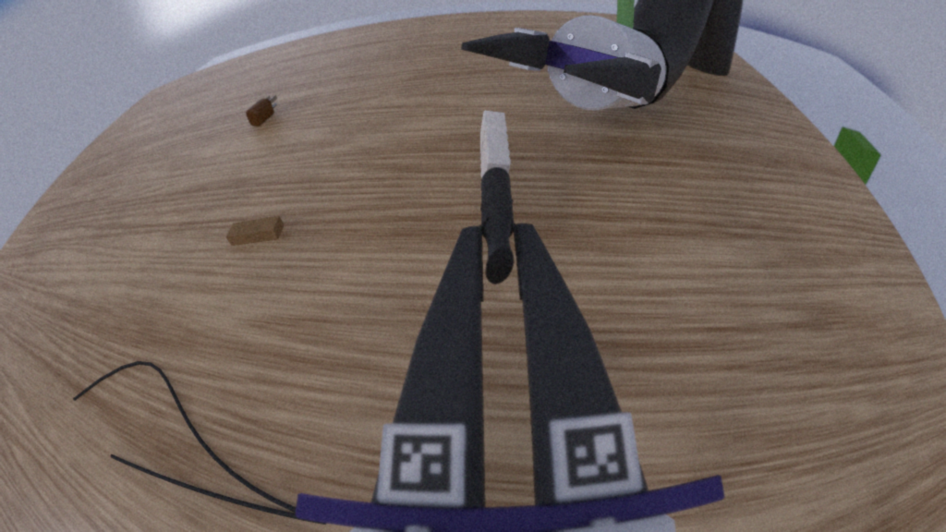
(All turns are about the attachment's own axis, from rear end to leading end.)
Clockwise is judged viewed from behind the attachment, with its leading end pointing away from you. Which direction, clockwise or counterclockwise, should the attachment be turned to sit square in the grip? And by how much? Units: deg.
12 deg counterclockwise
